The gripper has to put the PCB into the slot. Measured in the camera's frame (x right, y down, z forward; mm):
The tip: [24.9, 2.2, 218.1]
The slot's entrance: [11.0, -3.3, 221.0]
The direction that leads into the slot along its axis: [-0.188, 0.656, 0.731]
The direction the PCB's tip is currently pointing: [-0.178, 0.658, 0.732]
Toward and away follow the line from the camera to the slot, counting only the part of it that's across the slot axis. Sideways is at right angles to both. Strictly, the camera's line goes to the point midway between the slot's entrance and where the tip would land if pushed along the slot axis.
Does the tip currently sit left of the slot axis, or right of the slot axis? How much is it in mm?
right, 15.2 mm

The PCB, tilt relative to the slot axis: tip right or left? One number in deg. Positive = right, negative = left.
0.6

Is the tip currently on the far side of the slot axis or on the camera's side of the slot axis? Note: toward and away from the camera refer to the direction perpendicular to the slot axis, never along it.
camera's side
